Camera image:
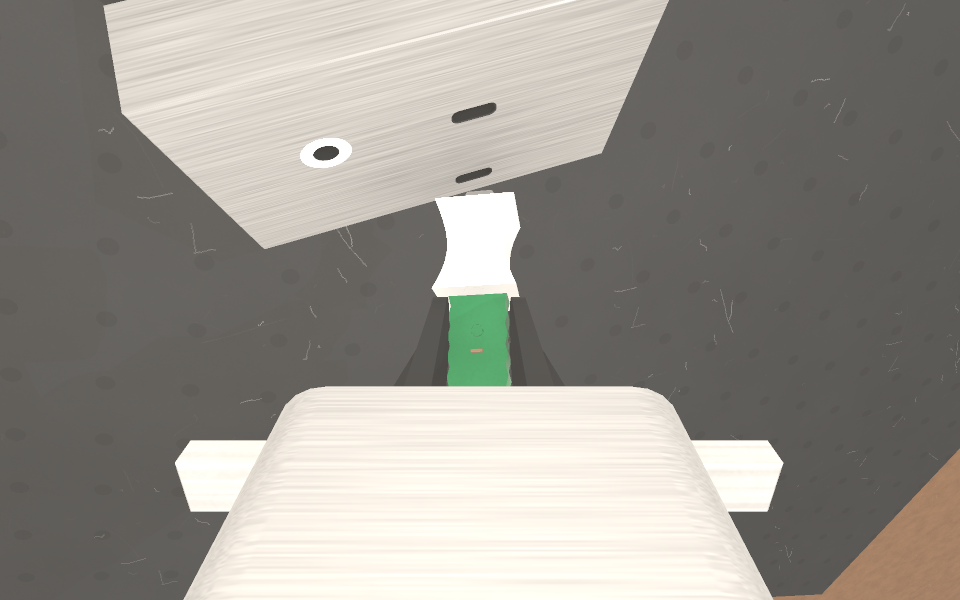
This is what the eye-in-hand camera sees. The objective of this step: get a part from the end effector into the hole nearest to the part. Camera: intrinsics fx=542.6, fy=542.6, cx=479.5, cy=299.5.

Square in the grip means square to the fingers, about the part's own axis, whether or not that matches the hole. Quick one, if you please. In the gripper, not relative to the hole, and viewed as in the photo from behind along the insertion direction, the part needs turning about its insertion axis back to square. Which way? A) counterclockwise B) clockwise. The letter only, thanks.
B

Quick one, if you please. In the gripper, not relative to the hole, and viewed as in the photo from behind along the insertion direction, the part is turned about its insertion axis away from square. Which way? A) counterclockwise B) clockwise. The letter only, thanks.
A

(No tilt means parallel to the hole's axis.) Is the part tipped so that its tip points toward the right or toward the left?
Its tip points toward the right.

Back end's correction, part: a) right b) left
a

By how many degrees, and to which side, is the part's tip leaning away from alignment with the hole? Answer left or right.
17 degrees, right

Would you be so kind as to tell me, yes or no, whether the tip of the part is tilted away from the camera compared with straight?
Yes

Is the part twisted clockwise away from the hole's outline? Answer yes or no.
No

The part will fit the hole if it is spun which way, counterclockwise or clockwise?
clockwise

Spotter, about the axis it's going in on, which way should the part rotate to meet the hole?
Clockwise

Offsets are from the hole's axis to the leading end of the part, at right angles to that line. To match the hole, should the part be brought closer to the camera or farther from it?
Farther

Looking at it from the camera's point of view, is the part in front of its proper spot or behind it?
front
